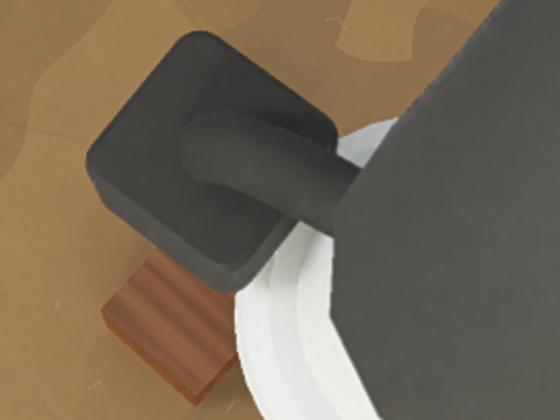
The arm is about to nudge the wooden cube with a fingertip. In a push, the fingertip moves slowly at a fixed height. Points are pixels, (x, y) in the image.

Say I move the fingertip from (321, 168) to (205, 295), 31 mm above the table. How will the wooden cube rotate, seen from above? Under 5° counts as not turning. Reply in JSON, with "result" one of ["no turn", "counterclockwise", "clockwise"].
{"result": "no turn"}
